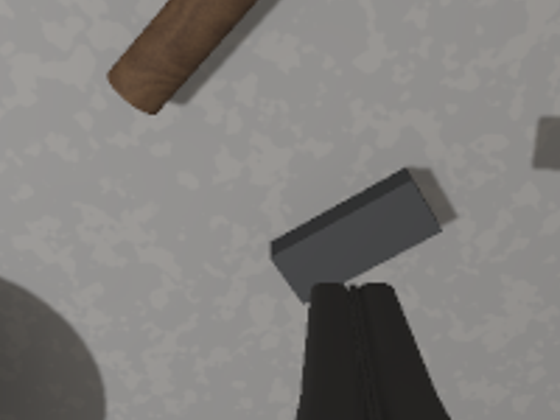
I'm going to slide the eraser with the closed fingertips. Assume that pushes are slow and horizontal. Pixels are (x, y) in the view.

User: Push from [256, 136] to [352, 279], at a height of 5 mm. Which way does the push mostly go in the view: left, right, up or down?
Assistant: down

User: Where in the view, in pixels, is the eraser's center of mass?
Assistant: [353, 236]

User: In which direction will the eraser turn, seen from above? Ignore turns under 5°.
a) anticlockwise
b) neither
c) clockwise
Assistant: a
